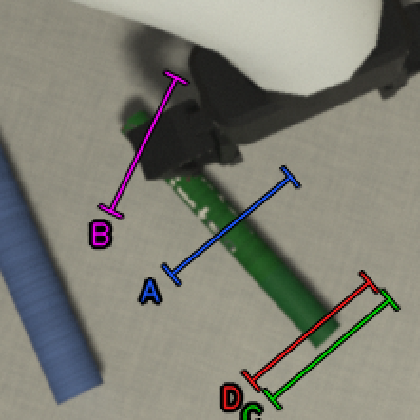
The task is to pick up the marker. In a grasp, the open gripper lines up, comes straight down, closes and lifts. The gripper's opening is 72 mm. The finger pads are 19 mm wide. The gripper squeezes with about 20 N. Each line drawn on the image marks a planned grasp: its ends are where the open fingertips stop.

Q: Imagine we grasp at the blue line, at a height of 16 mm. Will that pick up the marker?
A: No
